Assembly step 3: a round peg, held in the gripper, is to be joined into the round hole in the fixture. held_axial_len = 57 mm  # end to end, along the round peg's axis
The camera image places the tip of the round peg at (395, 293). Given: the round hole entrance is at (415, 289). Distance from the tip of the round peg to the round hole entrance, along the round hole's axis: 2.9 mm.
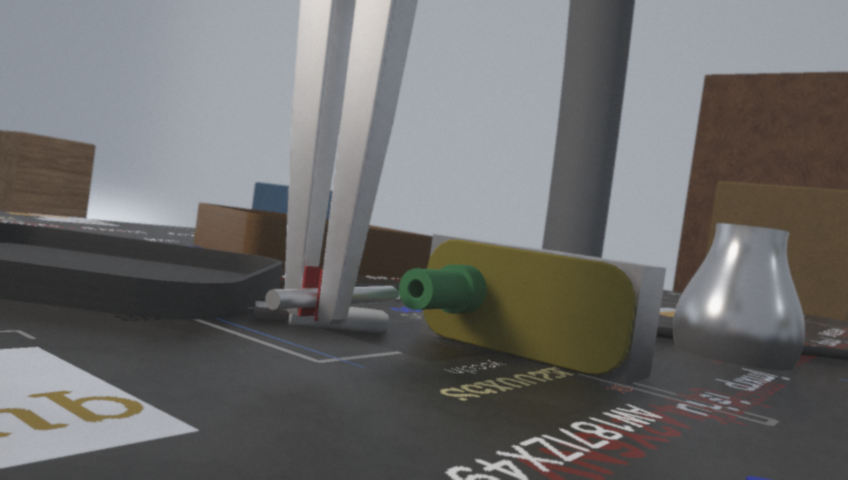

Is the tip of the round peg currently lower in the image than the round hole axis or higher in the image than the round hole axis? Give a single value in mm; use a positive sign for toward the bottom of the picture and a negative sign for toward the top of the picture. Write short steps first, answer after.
Tip at (395, 293), round hole at (415, 289)
Gap along the axis ≈ 2.9 mm
Pushed straight in, it lands at (401, 293)
Its miss has a component of 4.2 px toward the bottom of the picture
Scale that way ≈ 3.04 px/mm
Offset = 4.2 / 3.04 = 1.4 mm
=> 1.4
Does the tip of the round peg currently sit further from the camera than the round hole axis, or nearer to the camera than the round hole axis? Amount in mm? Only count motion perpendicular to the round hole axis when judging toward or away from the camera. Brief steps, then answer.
Tip at (395, 293), round hole at (415, 289)
Gap along the axis ≈ 2.9 mm
Pushed straight in, it lands at (401, 293)
Its miss has a component of 14.5 px further from the camera
Scale that way ≈ 2.45 px/mm
Offset = 14.5 / 2.45 = 5.9 mm
=> 5.9 mm further
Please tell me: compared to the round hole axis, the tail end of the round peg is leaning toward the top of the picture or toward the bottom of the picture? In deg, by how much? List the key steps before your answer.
Tip at (395, 293)
50 mm back along its center line: (291, 298)
If it were straight, that would be at (283, 295)
The difference has a component of 3.1 px toward the bottom of the picture
At about 3.76 px/mm, that's 3.1 / 3.76 = 0.8 mm
Its tail end leans asin(0.8 / 50) = 1° that way, so its tip points toward the top of the picture
=> 1° down
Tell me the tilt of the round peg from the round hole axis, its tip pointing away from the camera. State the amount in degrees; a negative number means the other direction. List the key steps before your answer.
Tip at (395, 293)
50 mm back along its center line: (291, 298)
If it were straight, that would be at (283, 295)
The difference has a component of 8.2 px nearer to the camera
At about 2.65 px/mm, that's 8.2 / 2.65 = 3.1 mm
Its tail end leans asin(3.1 / 50) = 4° that way, so its tip points further from the camera
=> 4
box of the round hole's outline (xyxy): [408, 280, 423, 298]
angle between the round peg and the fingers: 90°
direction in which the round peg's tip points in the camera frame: [0.52, 0.04, 0.85]
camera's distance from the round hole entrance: 22.0 cm
